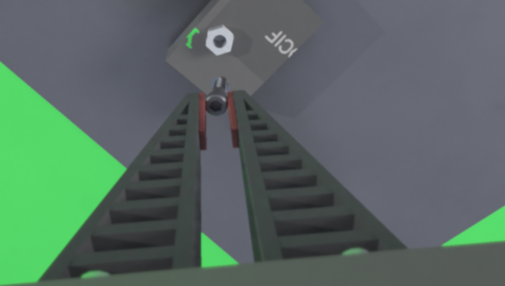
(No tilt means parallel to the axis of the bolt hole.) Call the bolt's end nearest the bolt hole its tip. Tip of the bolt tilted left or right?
Right
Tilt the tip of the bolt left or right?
Left
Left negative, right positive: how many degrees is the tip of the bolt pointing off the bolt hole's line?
7°
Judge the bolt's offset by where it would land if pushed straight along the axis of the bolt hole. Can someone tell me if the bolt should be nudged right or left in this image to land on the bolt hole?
It should be nudged right.
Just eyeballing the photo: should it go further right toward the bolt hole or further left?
It should go further right.
